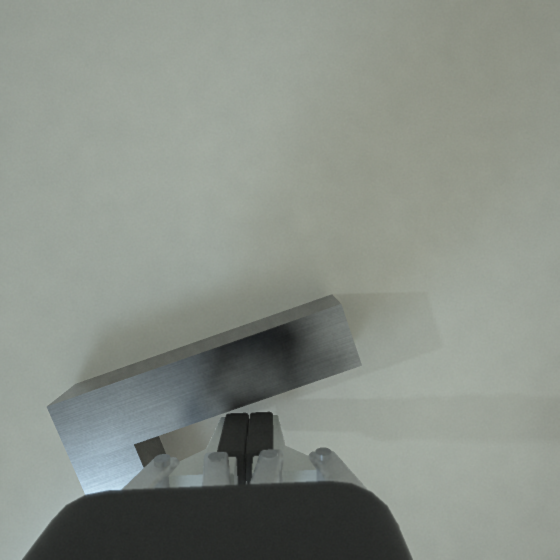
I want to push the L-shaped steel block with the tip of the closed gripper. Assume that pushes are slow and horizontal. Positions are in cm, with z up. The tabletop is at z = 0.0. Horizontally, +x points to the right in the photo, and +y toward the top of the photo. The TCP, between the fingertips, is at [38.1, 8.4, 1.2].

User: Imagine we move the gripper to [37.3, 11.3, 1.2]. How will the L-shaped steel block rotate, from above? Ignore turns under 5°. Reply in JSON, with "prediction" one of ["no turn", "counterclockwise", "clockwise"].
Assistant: {"prediction": "counterclockwise"}
